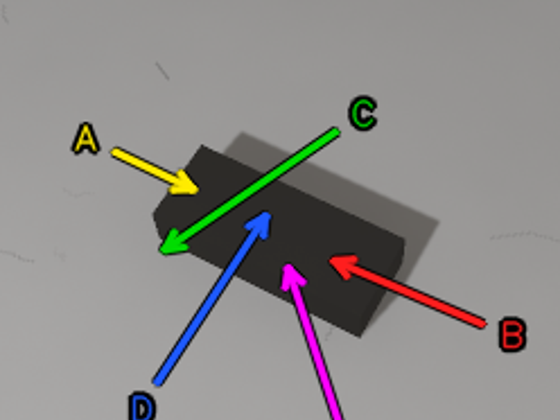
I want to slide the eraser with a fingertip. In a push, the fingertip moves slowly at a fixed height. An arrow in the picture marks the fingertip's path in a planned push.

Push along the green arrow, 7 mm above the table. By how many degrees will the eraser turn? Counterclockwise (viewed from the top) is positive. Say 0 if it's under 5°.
45
